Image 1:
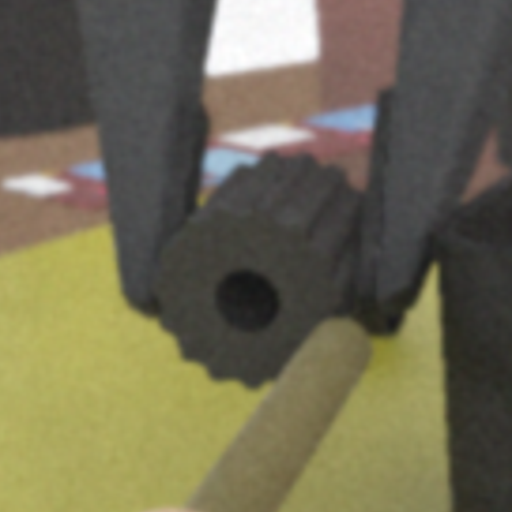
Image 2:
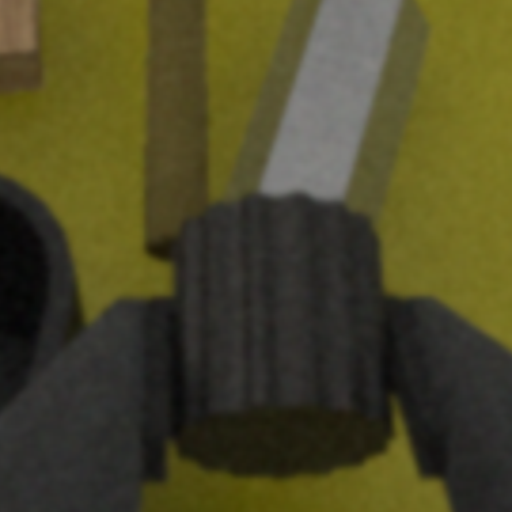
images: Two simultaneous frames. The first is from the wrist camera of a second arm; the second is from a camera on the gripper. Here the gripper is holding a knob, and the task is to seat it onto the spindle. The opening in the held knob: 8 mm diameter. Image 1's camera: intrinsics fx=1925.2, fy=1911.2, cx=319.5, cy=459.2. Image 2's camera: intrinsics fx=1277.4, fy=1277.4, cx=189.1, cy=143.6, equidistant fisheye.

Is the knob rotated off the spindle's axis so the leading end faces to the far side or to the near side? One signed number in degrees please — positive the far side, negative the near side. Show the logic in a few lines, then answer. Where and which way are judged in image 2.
If it were straight, the knob would be seen about 65° from end-on
It's seen about 61° from end-on
Its tail end leans 65 - 61 = 4° to the near side, so its leading end points to the far side
=> 4

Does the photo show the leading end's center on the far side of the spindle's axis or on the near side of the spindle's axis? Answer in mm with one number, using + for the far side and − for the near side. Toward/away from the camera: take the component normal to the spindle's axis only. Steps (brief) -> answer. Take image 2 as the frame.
Image 2: leading end at (276, 245), spindle at (176, 252)
Image 1: leading end at (247, 301), spindle at (341, 348)
Let g be the gap along the axis, d the offset away from image 2's camera, and s the offset to the right in image 2
s ≈ 11.5 mm
In image 2 it looks -0.9 mm out along the axis: 0.91 g + 0.41 d - 0.02 s = -0.9
In image 1 it looks -1.6 mm out along the axis: 0.37 g - 0.76 d - 0.53 s = -1.6
Solving: g = 1.6 mm, d = -5.1 mm
=> -5.1
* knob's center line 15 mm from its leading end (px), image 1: (276, 259)
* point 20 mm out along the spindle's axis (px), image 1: (373, 300)
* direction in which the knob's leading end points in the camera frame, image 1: [-0.21, 0.43, -0.88]
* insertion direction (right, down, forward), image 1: [-0.22, 0.36, -0.91]
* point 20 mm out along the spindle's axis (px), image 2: (175, 415)
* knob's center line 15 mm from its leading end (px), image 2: (280, 366)
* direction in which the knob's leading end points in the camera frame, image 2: [0.00, -0.83, 0.55]
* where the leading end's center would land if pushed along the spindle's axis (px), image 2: (275, 232)
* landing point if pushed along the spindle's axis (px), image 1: (243, 305)

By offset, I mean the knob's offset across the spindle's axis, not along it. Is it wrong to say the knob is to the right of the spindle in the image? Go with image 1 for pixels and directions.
Yes
